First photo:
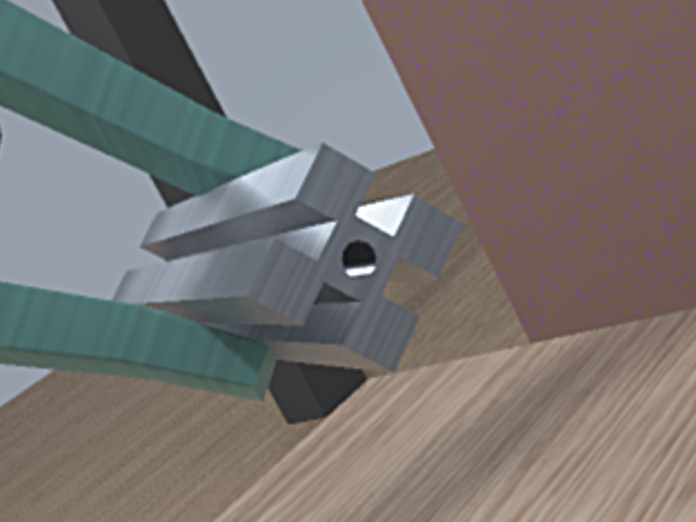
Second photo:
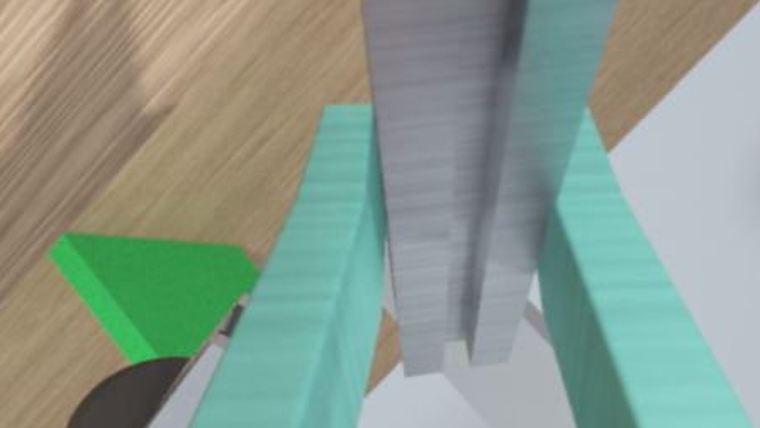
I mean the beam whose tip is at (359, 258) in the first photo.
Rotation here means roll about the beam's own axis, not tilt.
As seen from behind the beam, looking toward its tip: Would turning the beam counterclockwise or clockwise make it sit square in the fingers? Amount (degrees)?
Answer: Clockwise, 7°
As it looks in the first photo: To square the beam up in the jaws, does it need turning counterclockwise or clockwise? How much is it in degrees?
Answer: Counterclockwise, 7°
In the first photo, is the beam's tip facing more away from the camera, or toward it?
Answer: Toward
